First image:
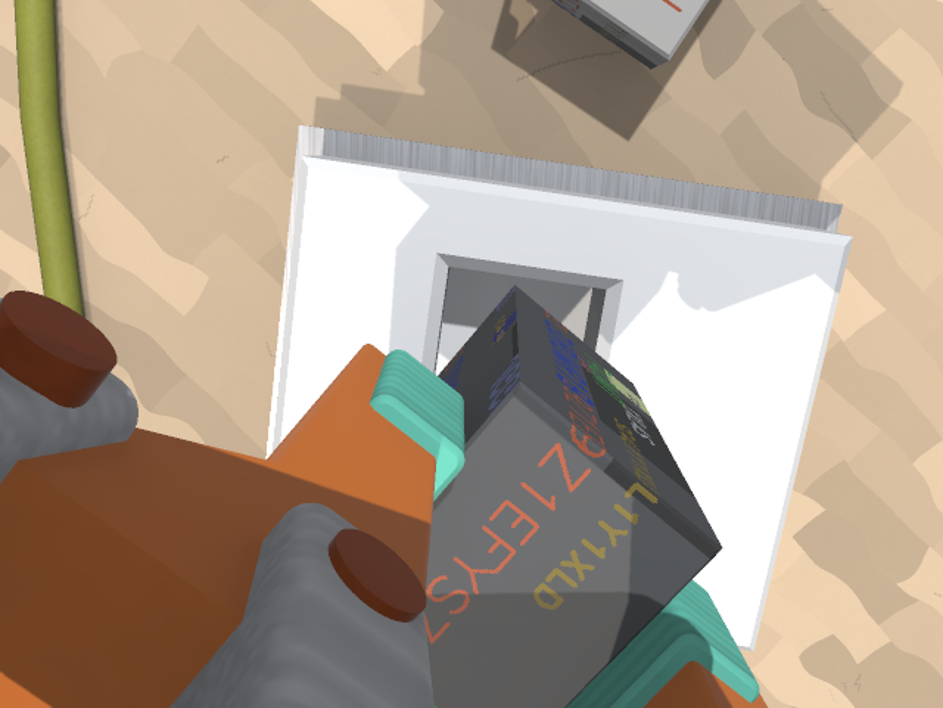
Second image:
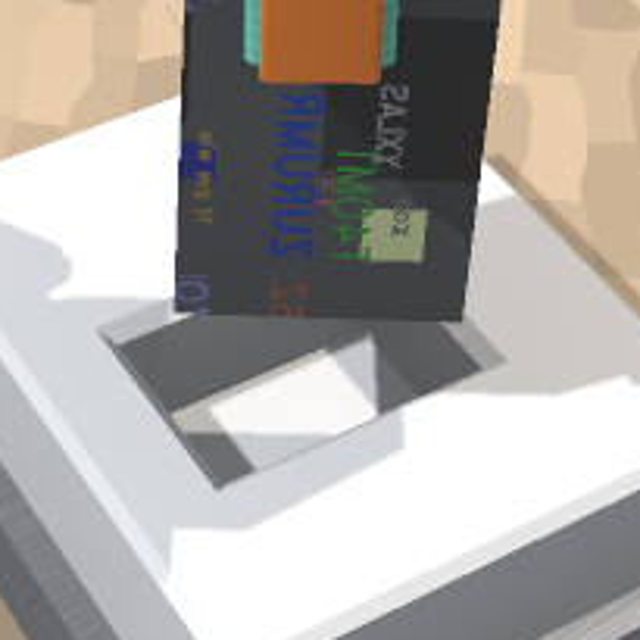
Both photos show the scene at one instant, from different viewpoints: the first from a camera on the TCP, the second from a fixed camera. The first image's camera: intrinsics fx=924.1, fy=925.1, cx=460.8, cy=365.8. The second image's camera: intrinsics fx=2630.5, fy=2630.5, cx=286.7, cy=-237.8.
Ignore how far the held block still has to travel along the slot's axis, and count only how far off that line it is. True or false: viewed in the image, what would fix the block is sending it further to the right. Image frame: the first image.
True
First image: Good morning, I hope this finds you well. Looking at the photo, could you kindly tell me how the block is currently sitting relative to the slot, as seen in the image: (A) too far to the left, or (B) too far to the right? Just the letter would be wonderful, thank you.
A
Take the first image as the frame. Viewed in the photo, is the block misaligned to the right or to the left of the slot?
Left
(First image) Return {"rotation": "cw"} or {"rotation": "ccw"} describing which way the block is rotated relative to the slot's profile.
{"rotation": "cw"}
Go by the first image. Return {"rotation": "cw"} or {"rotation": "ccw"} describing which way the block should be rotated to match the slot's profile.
{"rotation": "ccw"}
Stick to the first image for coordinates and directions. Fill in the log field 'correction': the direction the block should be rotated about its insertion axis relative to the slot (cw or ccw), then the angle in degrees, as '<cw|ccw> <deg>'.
ccw 31
